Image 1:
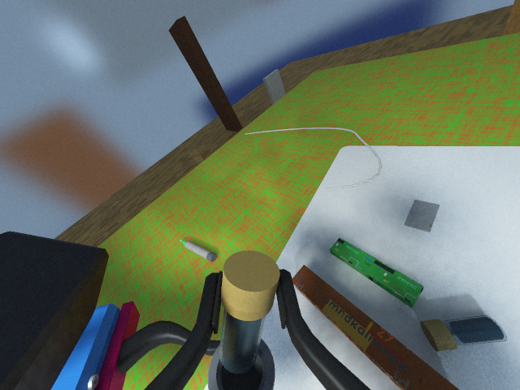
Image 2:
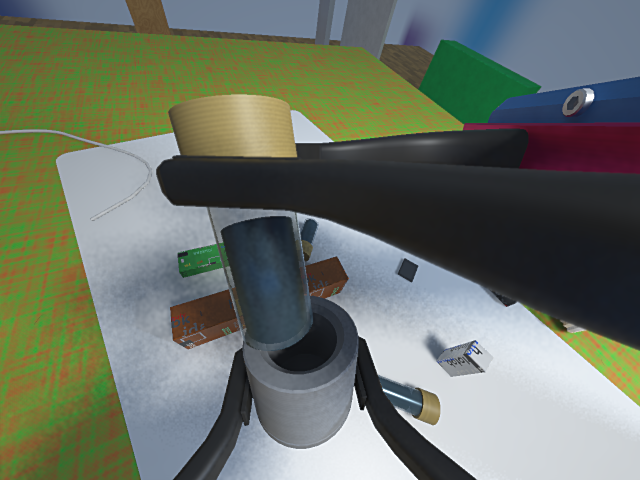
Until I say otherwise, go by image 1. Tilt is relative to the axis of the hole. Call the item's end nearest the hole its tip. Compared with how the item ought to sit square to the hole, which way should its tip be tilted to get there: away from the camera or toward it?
Away from the camera
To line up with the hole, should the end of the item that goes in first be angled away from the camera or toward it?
away
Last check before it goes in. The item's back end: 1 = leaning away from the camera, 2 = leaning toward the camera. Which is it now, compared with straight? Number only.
1
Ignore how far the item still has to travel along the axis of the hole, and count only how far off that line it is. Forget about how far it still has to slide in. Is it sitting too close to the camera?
No
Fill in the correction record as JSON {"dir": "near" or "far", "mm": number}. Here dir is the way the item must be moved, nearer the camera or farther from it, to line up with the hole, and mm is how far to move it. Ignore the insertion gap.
{"dir": "near", "mm": 5.3}
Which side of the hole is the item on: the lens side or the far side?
the far side
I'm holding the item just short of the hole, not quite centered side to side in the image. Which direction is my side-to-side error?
Leftward.
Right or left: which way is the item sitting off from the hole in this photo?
left
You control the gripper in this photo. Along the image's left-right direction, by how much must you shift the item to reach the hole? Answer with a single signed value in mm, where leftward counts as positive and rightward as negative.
-0.8 mm
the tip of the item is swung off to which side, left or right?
left
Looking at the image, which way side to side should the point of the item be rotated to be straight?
Right
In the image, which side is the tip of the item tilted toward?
Left
